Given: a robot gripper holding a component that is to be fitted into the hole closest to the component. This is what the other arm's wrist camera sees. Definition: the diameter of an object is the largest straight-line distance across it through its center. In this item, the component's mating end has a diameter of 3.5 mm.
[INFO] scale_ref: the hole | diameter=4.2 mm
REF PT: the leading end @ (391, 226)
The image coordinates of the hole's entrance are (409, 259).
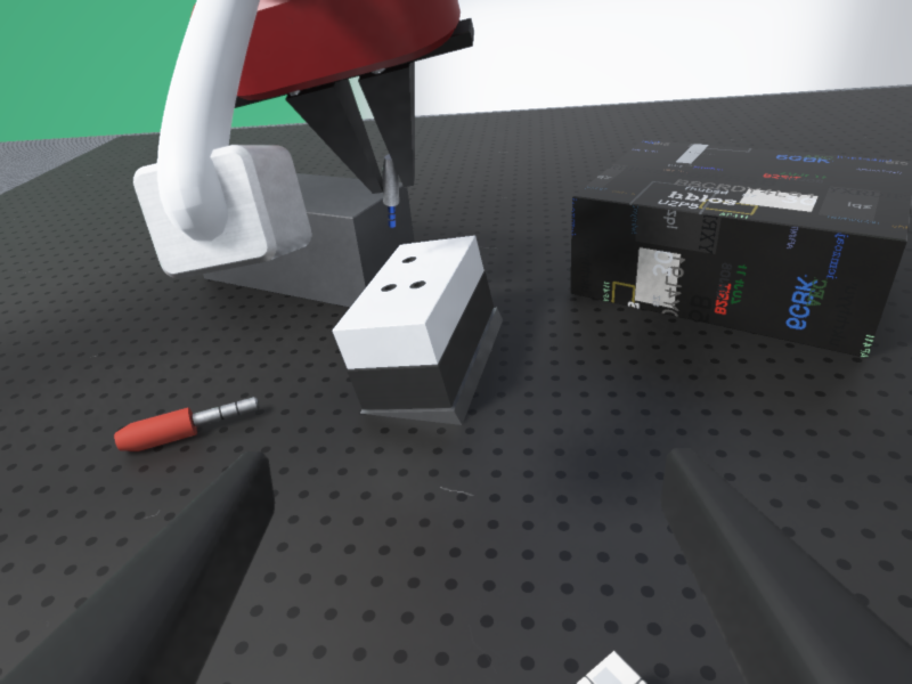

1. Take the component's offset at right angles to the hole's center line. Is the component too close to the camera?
Yes.
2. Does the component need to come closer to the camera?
No.
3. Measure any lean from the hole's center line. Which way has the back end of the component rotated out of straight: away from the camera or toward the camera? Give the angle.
Toward the camera, 19°
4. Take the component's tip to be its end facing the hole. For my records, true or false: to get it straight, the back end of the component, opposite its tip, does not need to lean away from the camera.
False
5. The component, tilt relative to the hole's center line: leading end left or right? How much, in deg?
left, 13°
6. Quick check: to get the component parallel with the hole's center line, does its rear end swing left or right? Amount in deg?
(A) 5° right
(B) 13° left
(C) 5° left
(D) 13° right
B
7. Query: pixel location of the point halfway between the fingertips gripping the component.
(394, 187)
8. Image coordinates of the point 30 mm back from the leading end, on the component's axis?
(390, 171)
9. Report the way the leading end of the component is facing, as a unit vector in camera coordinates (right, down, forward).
[-0.05, 0.69, 0.72]
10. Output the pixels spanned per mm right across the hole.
1.9
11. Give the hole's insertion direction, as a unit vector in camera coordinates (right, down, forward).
[0.24, 0.84, 0.49]
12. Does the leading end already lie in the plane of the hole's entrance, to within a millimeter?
no
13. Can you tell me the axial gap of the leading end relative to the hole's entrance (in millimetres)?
21 mm
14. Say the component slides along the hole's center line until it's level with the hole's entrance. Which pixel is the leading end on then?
(404, 264)
